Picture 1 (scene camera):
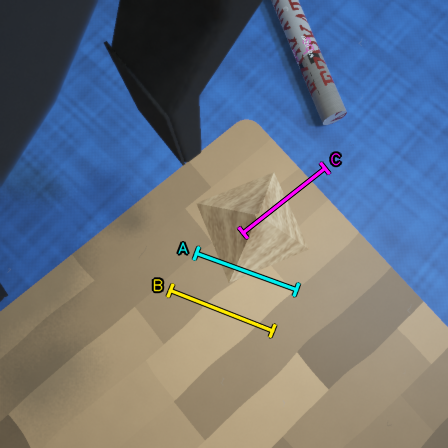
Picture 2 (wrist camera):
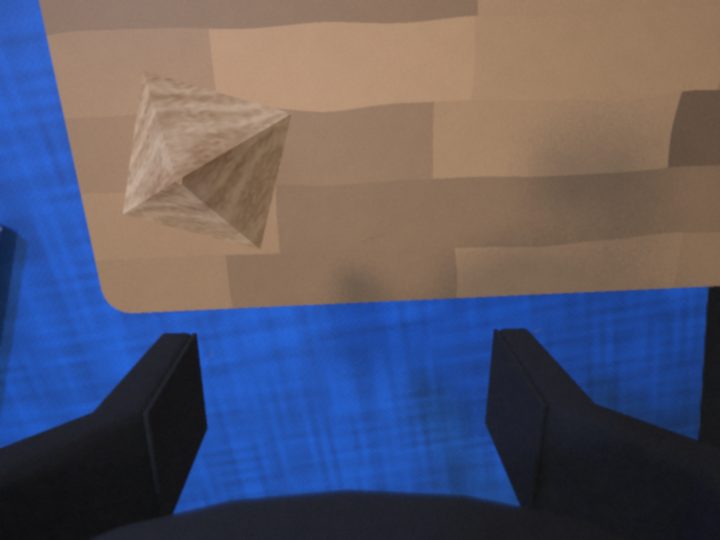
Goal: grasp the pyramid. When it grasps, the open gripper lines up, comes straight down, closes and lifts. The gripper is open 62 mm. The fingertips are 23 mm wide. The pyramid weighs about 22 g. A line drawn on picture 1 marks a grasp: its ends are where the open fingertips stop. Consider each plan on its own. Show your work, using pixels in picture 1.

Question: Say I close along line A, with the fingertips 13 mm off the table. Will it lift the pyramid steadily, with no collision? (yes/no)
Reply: Open fingertips: (196, 253) and (296, 289)
Way in: clear.
The fingers overlap it by 6 mm from their tips.
They meet a corner or a slope.
That's too steep for friction to hold.
Answer: no

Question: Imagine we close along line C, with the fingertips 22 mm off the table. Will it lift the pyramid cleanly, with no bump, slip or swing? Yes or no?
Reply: Open fingertips: (243, 232) and (324, 168)
Way in: a finger hits the pyramid at (248, 239).
Answer: No
